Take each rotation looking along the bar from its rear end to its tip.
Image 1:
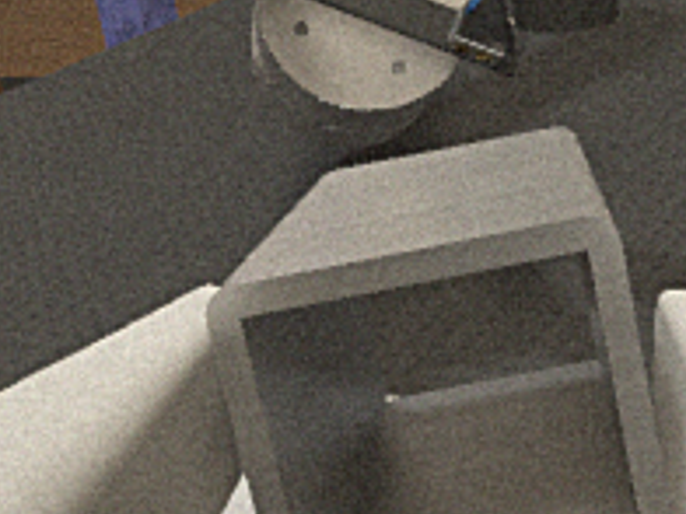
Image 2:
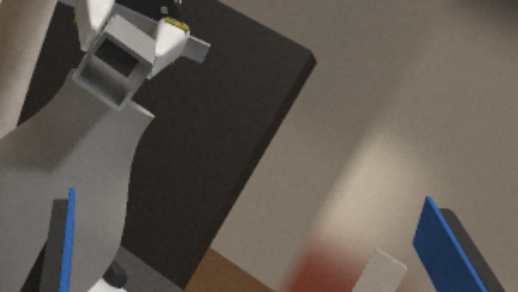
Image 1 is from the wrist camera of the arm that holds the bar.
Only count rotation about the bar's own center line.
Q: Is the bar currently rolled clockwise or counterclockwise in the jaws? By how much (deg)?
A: 12 deg counterclockwise
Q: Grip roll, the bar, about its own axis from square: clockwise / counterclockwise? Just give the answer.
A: Counterclockwise
